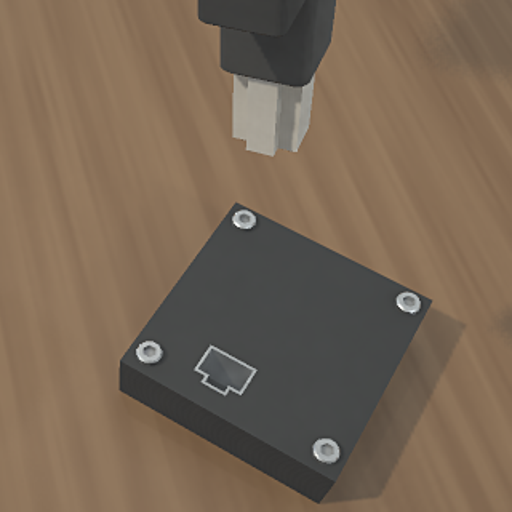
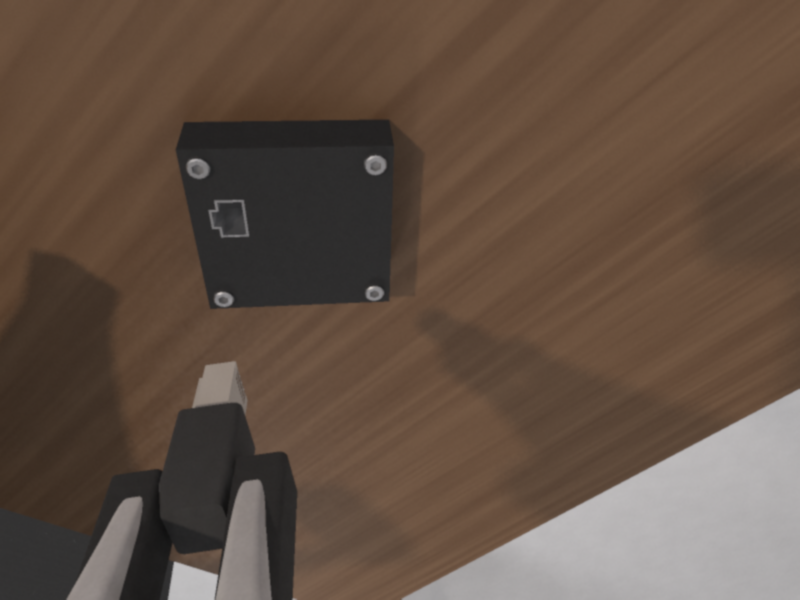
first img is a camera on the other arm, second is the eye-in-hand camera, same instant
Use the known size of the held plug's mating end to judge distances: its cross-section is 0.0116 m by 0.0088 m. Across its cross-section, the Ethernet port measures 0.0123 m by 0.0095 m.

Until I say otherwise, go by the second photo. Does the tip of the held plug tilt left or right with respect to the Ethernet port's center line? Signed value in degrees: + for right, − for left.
2
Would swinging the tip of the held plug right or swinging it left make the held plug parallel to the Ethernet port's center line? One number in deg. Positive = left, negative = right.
2
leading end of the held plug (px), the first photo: [270, 133]
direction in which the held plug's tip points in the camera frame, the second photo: [-0.10, -0.55, 0.83]
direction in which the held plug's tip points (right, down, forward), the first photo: [0.09, 0.49, 0.87]
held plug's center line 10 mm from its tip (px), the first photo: [273, 83]
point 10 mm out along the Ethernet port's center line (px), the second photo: [229, 238]
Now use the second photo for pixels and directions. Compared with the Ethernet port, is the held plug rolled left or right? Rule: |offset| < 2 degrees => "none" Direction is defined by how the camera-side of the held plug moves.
left
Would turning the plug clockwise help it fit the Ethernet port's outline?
Yes.
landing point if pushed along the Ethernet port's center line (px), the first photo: [218, 342]
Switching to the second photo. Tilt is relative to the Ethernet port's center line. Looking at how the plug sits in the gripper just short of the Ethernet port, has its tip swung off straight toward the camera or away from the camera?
Its tip has swung 8° away from the camera.
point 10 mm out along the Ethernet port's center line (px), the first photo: [231, 350]
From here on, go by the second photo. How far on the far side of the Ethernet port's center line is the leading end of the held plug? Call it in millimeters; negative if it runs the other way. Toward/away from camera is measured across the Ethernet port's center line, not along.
-7
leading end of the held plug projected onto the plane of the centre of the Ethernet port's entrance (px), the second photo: [249, 203]
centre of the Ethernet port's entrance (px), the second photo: [232, 218]
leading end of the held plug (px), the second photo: [227, 382]
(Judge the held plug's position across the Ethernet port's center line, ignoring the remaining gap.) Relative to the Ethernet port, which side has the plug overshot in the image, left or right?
Right
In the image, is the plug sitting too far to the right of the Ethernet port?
Yes
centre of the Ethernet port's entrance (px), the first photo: [225, 369]
